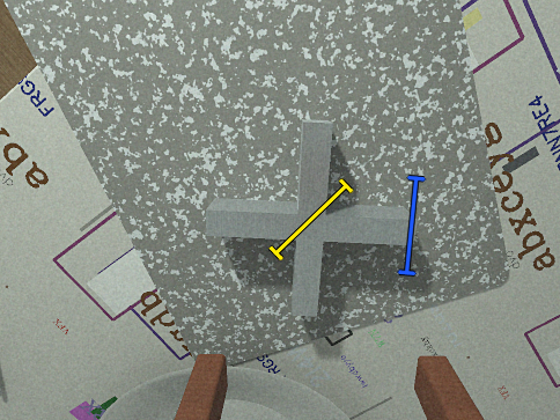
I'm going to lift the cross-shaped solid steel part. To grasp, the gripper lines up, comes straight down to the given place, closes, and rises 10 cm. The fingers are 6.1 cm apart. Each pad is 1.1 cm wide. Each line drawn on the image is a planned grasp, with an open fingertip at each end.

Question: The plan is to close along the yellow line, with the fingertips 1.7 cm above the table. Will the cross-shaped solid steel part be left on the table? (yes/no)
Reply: no
